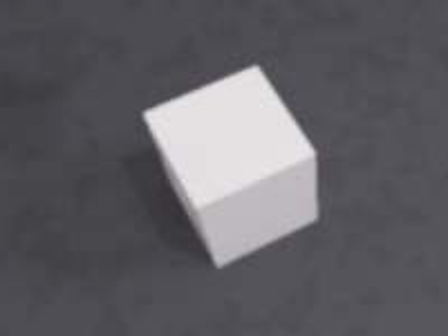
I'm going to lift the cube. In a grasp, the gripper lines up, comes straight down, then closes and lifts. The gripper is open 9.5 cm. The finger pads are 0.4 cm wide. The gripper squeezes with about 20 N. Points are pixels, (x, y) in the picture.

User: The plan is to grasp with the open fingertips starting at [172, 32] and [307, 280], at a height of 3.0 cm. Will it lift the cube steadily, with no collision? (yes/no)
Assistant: yes
